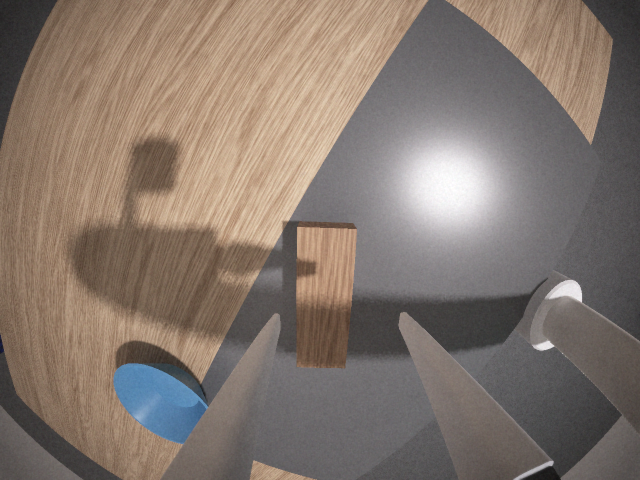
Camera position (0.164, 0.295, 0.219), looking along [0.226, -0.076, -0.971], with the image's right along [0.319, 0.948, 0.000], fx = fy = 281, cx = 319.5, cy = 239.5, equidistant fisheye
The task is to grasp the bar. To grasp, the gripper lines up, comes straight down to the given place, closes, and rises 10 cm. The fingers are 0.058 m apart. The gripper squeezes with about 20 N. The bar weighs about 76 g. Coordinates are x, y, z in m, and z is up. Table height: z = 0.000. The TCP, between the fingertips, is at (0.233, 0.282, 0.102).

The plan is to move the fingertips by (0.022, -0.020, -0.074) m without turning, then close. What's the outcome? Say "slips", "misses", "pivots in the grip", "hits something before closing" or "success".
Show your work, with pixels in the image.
Open fingertips: (279, 303) and (355, 303)
Their height above the table: 0.028 m
Way in: clear.
Between the pads: nothing. They close 0.004 m short of it.
Answer: misses
